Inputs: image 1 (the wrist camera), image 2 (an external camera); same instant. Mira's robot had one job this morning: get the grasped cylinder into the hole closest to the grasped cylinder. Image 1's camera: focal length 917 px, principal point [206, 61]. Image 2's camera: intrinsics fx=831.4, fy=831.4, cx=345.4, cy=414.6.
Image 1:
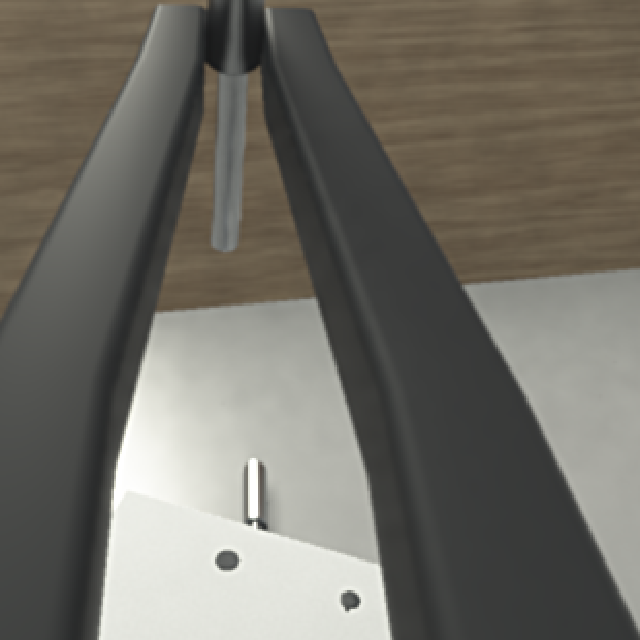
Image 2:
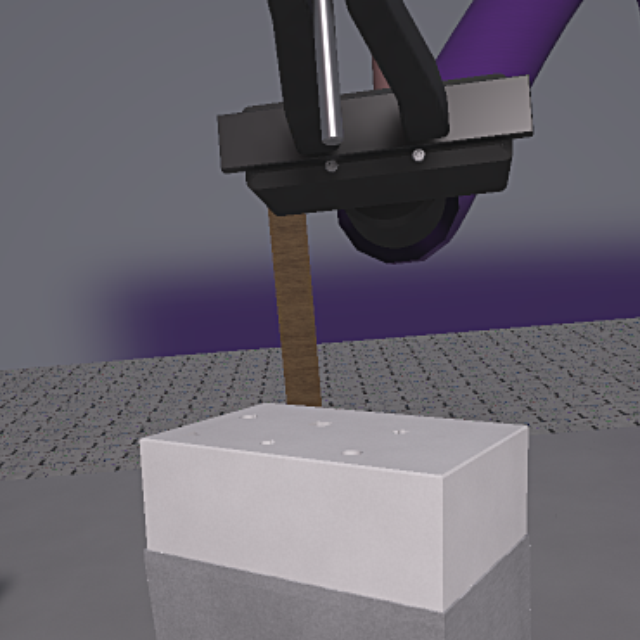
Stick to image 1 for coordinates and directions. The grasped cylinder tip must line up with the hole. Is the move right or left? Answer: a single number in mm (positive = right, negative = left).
-3.0
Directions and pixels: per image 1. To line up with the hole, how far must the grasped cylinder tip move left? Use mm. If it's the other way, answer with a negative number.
3.0
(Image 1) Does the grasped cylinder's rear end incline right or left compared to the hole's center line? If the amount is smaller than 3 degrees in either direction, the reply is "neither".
Right
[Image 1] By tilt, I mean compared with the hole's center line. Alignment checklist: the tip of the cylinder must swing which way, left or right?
right
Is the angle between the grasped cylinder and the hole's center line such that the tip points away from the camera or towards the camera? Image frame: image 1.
Away
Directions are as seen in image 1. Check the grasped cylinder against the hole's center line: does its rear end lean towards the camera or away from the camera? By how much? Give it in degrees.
Towards, 11.3 degrees
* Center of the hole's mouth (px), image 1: [227, 560]
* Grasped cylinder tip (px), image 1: [224, 243]
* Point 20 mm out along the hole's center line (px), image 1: [223, 488]
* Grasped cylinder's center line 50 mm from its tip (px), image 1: [235, 12]
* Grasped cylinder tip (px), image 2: [333, 142]
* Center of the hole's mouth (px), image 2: [351, 452]
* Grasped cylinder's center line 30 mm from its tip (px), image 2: [324, 22]
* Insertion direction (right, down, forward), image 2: [0.02, 0.98, 0.20]
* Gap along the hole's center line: 79.3 mm
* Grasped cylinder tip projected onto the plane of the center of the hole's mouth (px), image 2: [340, 452]
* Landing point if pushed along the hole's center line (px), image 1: [240, 560]
